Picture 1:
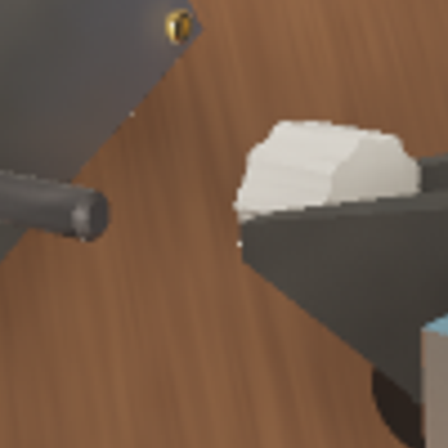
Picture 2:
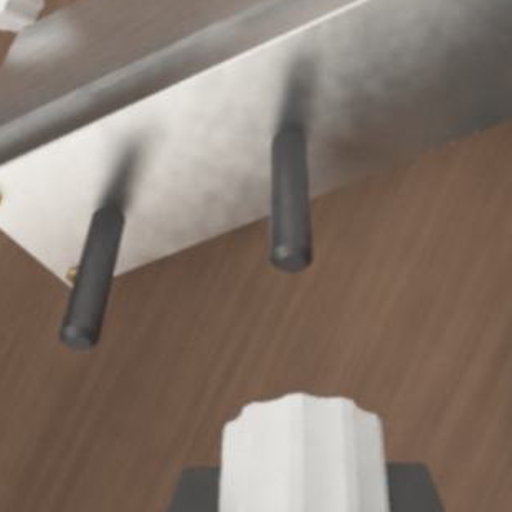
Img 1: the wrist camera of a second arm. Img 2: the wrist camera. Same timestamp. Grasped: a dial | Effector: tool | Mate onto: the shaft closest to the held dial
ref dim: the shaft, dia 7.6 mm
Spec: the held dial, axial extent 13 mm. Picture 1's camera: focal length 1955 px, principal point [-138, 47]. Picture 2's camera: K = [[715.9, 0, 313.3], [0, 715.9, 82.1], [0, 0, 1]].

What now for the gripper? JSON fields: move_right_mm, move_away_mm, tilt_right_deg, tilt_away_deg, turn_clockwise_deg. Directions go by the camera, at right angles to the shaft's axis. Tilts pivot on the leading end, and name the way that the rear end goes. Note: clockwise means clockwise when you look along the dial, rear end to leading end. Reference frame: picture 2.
{"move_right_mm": -1.2, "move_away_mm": 7.9, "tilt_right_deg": 1, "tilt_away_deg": -1, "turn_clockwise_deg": 0}
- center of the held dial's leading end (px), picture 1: [288, 197]
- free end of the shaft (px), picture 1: [98, 217]
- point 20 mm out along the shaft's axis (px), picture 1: [205, 239]
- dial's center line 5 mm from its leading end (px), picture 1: [319, 203]
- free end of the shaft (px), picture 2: [291, 264]
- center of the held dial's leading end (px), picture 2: [303, 434]
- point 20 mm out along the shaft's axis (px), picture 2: [293, 369]
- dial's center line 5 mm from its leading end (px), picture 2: [304, 474]
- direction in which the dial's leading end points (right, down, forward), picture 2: [-0.02, -0.62, 0.78]
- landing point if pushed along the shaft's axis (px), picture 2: [297, 233]
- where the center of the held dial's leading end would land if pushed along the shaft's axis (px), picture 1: [100, 162]
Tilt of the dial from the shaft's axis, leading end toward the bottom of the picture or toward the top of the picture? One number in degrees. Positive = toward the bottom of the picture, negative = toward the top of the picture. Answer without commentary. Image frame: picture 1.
-2
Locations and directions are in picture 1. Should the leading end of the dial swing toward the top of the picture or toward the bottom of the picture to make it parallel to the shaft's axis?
down
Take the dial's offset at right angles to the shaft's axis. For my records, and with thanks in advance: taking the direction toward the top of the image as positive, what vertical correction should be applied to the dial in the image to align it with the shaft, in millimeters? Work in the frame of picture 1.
-7.8 mm
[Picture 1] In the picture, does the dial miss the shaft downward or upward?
It misses upward in the picture.
